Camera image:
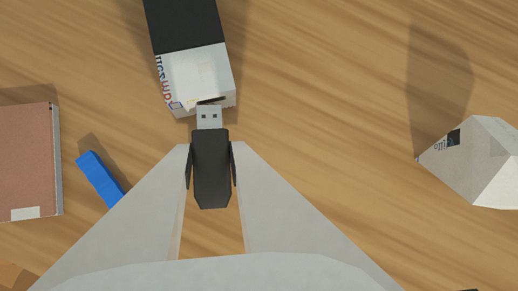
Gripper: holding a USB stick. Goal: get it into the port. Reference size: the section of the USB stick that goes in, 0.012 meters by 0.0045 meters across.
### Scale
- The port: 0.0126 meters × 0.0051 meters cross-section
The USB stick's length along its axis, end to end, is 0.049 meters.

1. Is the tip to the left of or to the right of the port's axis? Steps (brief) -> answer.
Tip at (208, 105), port at (211, 100)
Gap along the axis ≈ 2.1 mm
Pushed straight in, it lands at (207, 101)
Its miss has a component of 3.6 px to the left
Scale that way ≈ 2.09 px/mm
Offset = 3.6 / 2.09 = 1.7 mm
=> left
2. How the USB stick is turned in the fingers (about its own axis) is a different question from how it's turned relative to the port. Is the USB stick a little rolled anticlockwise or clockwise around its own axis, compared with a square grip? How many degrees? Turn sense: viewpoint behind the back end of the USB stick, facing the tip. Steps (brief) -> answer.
Across its tip, its midline runs from (196, 105) to (221, 105)
Square in the fingers, that would run from (196, 105) to (221, 105)
So it's rolled about 0°
=> 0 degrees
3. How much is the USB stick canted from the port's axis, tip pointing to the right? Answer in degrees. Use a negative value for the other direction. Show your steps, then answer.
Tip at (208, 105)
30 mm back along its center line: (211, 167)
If it were straight, that would be at (222, 165)
The difference has a component of 11.2 px to the left
At about 2.15 px/mm, that's 11.2 / 2.15 = 5.2 mm
Its back end leans asin(5.2 / 30) = 10° that way, so its tip points to the right
=> 10
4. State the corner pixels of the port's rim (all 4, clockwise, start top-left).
(197, 101), (224, 96), (224, 99), (199, 104)
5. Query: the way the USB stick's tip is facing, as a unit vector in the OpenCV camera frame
[-0.06, -0.99, 0.12]
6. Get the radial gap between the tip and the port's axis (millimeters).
1.8 mm
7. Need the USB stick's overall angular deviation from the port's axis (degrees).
10 degrees
